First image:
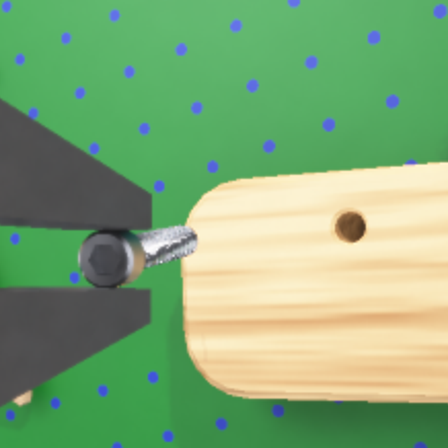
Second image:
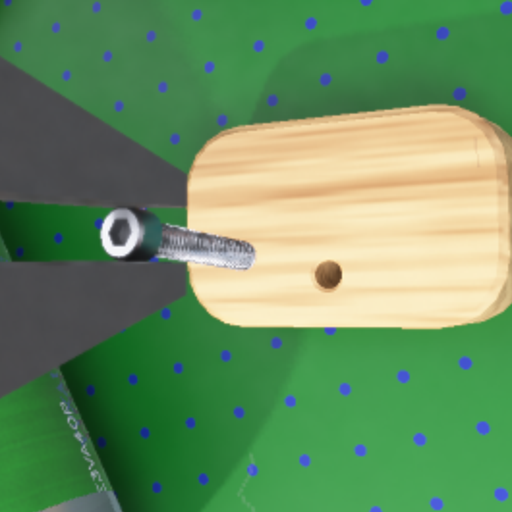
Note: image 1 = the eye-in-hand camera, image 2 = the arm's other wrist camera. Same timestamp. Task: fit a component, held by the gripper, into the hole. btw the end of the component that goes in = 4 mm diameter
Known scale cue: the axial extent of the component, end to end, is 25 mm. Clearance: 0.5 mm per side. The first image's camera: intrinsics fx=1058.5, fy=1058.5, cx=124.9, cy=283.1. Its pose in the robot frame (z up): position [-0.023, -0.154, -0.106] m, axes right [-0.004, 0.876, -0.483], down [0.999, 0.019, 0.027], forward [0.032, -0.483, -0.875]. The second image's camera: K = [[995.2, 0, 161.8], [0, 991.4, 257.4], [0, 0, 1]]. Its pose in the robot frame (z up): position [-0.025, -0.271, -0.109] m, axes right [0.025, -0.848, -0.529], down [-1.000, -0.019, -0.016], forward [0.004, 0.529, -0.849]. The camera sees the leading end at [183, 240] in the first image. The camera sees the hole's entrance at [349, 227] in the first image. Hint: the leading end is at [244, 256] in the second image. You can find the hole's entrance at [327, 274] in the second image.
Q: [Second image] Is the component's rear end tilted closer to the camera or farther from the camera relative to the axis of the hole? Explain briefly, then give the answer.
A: Leading end at [244, 256]
20 mm back along its center line: [147, 237]
If it were straight, that would be at [163, 253]
The difference has a component of 16.7 px farther from the camera
At about 7.42 px/mm, that's 16.7 / 7.42 = 2.3 mm
Its rear end leans asin(2.3 / 20) = 7° that way, so its leading end points closer to the camera
Final answer: farther
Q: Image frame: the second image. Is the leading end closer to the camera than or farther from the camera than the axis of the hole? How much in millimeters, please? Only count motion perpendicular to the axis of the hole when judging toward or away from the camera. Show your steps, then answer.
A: The second image: leading end at [244, 256], hole at [327, 274]
The first image: leading end at [183, 240], hole at [349, 227]
Let g be the gap along the axis, d the offset away from the second image's camera, and s the offset downward in the second image
s ≈ -2.5 mm
In the second image it looks 10.6 mm out along the axis: 0.38 g + 0.92 d + 0.02 s = 10.6
In the first image it looks 19.9 mm out along the axis: 0.29 g - 0.95 d + 0.07 s = 19.9
Solving: g = 45.5 mm, d = -7.2 mm
Final answer: 7.2 mm closer
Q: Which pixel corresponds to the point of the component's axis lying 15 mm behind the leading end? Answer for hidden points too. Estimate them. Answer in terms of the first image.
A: [139, 251]
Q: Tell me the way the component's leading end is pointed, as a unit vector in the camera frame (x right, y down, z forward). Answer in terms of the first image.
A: [0.38, -0.12, 0.92]
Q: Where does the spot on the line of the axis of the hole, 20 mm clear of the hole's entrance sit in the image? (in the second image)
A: [277, 274]
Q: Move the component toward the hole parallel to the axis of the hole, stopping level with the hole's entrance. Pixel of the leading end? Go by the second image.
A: [367, 260]
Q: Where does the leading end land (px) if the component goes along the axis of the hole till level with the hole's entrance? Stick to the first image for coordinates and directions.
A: [305, 243]
